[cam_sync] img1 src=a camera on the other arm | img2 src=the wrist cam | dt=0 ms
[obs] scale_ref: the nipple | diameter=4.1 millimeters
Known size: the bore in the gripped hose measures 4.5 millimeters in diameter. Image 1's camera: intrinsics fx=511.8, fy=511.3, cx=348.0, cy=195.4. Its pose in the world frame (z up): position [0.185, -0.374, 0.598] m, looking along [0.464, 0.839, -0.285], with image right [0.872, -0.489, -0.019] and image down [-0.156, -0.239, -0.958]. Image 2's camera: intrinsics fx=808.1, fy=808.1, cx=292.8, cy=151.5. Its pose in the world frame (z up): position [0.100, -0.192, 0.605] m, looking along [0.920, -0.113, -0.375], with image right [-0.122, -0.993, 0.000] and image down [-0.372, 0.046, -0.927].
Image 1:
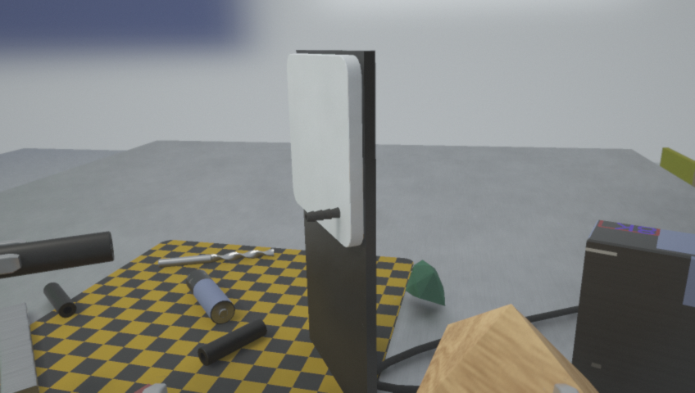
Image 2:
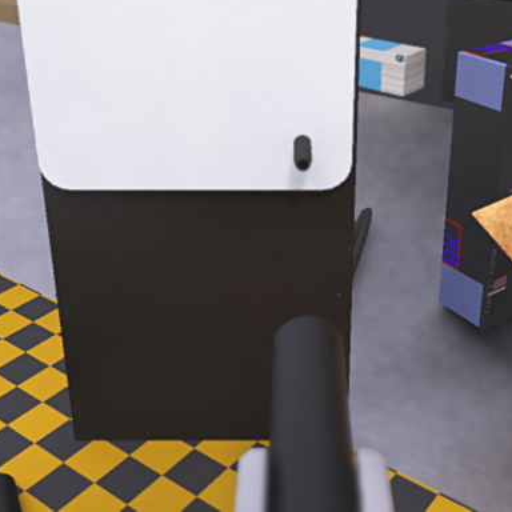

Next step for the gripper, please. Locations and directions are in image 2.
It's lined up and straight, so guide it straight on.
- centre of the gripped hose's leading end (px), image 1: (112, 246)
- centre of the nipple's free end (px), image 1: (306, 217)
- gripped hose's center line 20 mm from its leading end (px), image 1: (39, 256)
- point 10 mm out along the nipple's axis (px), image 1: (279, 221)
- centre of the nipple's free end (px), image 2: (303, 164)
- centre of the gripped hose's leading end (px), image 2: (308, 344)
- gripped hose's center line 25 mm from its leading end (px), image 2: (312, 479)
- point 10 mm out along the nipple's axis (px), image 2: (303, 184)
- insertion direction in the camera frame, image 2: [0.00, -0.37, 0.93]
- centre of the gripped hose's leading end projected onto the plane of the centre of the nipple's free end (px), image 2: (303, 164)
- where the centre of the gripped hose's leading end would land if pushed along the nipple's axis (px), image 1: (306, 217)
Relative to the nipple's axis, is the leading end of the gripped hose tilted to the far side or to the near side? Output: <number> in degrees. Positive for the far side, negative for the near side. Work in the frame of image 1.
0
